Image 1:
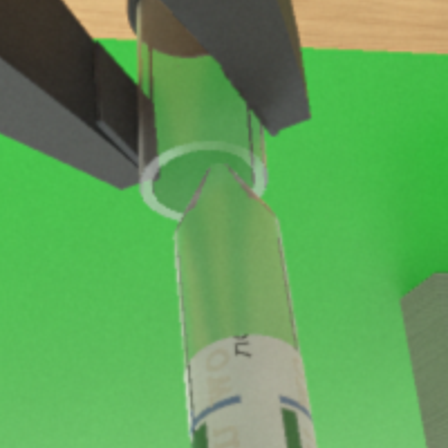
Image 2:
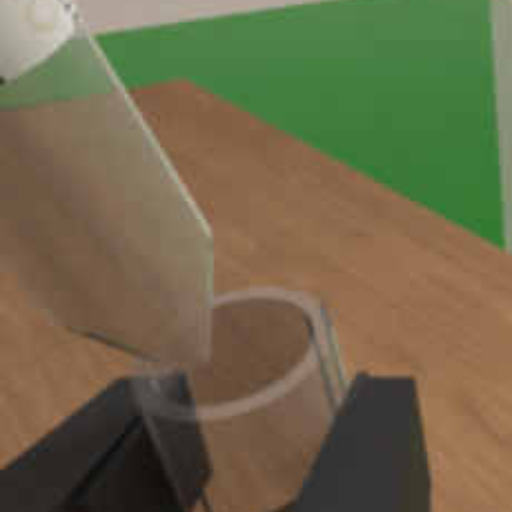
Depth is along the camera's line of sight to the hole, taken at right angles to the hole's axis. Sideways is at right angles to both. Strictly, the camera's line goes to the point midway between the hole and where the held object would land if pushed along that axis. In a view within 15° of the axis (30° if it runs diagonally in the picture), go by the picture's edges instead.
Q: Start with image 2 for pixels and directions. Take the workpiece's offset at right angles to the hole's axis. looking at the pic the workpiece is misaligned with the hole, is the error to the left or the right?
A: to the left

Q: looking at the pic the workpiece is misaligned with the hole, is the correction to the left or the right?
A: to the right

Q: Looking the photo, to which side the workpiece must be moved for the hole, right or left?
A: Right

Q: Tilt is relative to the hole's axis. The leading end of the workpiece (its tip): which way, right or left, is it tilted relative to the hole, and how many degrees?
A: Right, 10°

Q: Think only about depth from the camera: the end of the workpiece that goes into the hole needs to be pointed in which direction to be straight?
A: Toward the camera
